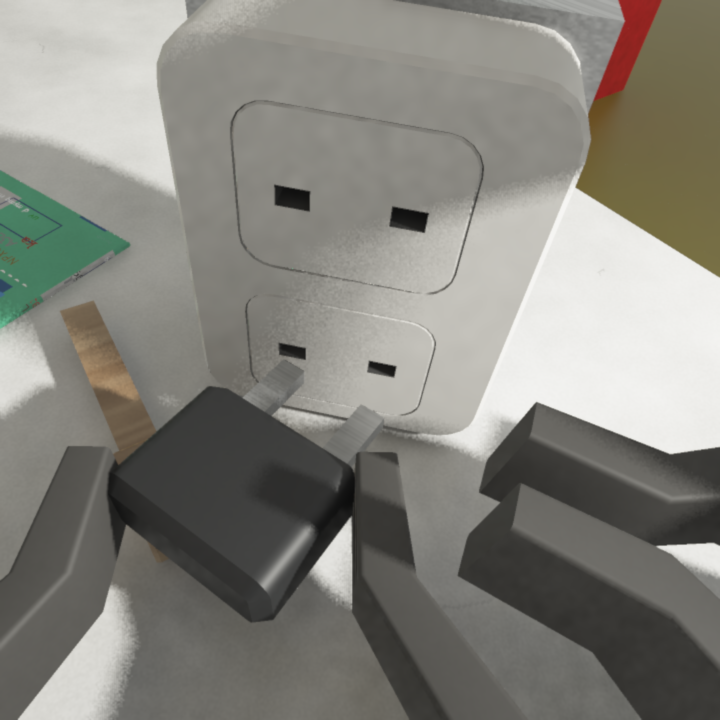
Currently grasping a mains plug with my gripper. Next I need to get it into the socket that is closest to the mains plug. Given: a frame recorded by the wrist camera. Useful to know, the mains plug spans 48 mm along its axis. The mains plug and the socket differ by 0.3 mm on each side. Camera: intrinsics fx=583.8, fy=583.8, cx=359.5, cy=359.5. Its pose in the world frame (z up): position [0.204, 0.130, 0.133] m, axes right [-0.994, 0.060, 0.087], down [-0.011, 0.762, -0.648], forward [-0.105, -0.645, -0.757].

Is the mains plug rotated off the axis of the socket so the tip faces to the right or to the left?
right
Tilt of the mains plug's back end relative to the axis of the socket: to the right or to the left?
left
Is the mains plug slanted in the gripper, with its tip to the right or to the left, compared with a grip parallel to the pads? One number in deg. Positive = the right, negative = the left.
+35
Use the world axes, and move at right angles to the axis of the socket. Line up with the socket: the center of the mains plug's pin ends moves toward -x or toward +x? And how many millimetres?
+x, 1.1 mm
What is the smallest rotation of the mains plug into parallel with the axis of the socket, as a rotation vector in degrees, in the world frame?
[0, 0, 24]
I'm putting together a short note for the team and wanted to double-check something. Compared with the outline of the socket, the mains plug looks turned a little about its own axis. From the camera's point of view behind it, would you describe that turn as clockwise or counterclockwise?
Counterclockwise
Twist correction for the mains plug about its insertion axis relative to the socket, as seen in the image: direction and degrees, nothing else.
clockwise 2°
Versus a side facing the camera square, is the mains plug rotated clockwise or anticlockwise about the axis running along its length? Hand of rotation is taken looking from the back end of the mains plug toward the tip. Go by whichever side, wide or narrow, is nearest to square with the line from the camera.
anticlockwise
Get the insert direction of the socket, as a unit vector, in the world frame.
[-0.24, -0.97, 0.00]
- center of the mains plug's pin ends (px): (333, 391)
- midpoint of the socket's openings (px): (336, 360)
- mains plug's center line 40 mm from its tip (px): (210, 523)
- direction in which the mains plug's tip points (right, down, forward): [0.56, -0.60, 0.57]
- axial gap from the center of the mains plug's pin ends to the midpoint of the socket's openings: 9.4 mm
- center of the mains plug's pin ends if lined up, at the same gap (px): (328, 390)
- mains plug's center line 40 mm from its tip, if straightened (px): (287, 557)
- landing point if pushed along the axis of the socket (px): (341, 361)
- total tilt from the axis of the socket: 24°
